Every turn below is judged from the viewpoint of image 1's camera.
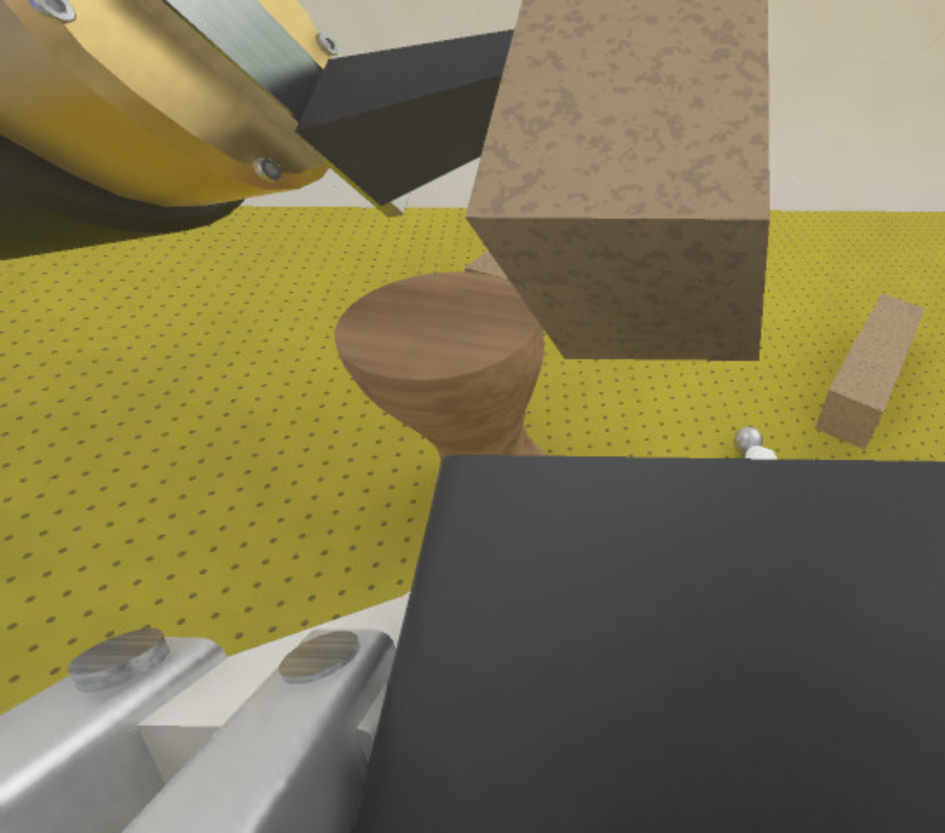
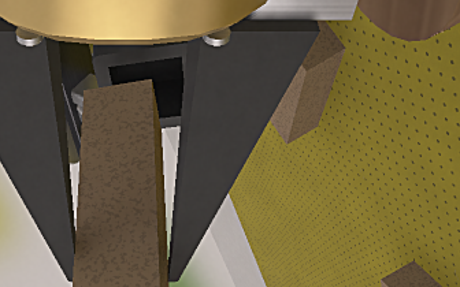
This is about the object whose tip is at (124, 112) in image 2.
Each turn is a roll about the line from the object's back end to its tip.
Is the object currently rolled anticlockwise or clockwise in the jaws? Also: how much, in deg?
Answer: 11° clockwise
